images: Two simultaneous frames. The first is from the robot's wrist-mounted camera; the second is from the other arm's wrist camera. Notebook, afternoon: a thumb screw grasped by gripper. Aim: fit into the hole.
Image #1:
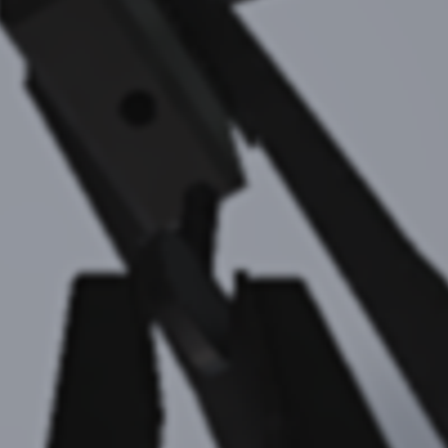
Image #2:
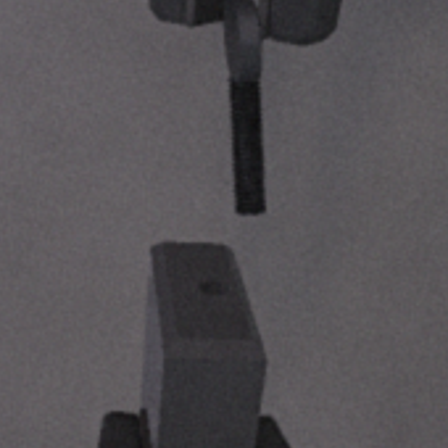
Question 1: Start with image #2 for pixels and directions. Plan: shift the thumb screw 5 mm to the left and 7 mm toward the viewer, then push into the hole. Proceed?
No. That move goes the wrong way. Swing the thumb screw's rear end 8° to the right and 4° toward the viewer, pivoting on its tip. Move the thumb screw 5 mm to the left and 7 mm away from the viewer. Then guide it straight in.
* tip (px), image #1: (202, 198)
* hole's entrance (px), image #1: (138, 108)
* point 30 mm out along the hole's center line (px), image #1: (154, 209)
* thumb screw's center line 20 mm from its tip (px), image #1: (192, 273)
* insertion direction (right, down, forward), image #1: [0.00, -0.47, 0.88]
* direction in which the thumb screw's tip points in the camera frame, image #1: [0.15, -0.46, 0.88]
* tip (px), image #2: (250, 211)
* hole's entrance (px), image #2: (213, 288)
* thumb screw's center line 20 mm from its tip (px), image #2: (244, 81)
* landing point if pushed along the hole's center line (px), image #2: (239, 311)
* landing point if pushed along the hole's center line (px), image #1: (189, 142)
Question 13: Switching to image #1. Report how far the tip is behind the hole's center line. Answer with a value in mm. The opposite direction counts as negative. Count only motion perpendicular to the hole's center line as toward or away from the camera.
6
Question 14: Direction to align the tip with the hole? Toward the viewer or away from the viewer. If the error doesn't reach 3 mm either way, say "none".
toward
